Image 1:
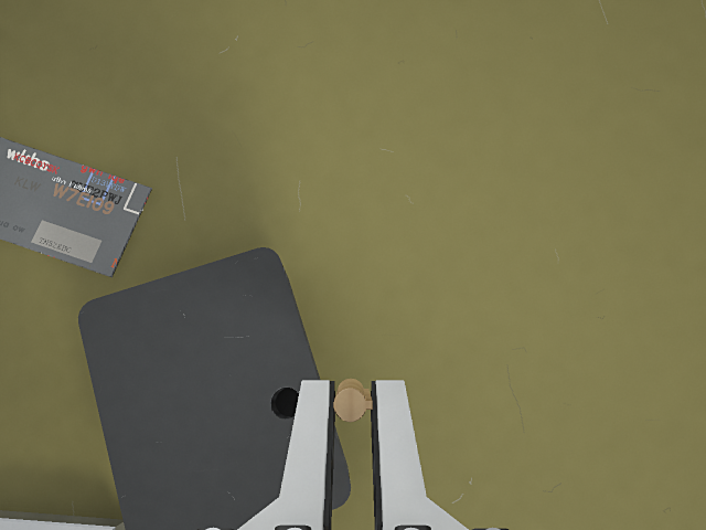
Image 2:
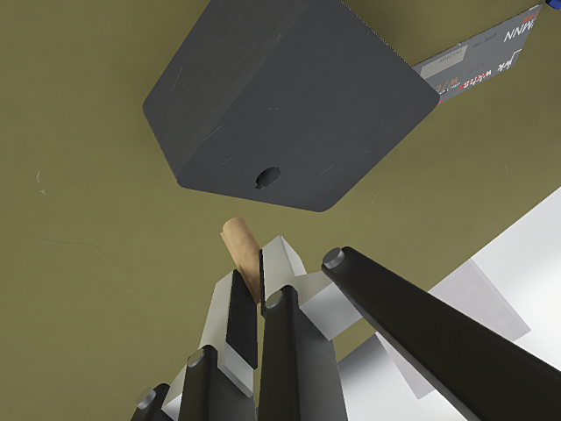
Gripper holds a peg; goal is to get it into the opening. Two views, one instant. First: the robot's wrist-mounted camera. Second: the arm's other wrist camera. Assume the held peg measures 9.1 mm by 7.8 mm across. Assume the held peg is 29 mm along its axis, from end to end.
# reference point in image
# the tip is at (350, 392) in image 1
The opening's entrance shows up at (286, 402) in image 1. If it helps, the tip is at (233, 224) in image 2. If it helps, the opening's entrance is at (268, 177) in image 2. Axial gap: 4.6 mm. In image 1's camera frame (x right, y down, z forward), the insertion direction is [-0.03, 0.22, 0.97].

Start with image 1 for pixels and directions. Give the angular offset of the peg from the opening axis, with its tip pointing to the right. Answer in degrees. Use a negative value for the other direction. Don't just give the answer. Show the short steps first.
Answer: Tip at (350, 392)
20 mm back along its center line: (350, 400)
If it were straight, that would be at (352, 392)
The difference has a component of 2.4 px to the left
At about 3.95 px/mm, that's 2.4 / 3.95 = 0.6 mm
Its tail end leans asin(0.6 / 20) = 2° that way, so its tip points to the right
=> +2

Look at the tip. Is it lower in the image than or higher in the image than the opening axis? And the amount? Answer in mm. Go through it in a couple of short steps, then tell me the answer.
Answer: Tip at (350, 392), opening at (286, 402)
Gap along the axis ≈ 4.6 mm
Pushed straight in, it lands at (350, 392)
Its miss has a component of 10.7 px toward the top of the picture
Scale that way ≈ 3.47 px/mm
Offset = 10.7 / 3.47 = 3.1 mm
=> Higher, 3.1 mm

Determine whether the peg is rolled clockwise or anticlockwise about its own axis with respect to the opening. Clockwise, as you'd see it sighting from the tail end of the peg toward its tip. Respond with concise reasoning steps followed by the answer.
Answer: Across its tip, its midline runs from (335, 392) to (366, 392)
Matched to the opening, that would run from (335, 397) to (365, 387)
So it's rolled about 18° clockwise
=> Clockwise

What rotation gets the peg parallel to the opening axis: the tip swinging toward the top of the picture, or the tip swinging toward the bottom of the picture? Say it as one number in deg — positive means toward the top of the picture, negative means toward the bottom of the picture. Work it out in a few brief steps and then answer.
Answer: Tip at (350, 392)
20 mm back along its center line: (350, 400)
If it were straight, that would be at (352, 392)
The difference has a component of 8.0 px toward the bottom of the picture
At about 4.07 px/mm, that's 8.0 / 4.07 = 2.0 mm
Its tail end leans asin(2.0 / 20) = 6° that way, so its tip points toward the top of the picture
=> -6
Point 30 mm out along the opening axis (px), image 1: (274, 405)
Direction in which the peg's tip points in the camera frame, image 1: [0.00, 0.13, 0.99]
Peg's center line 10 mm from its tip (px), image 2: (245, 247)
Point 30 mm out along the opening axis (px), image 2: (315, 250)
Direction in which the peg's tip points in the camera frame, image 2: [-0.45, -0.70, 0.56]
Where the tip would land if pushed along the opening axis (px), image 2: (227, 214)
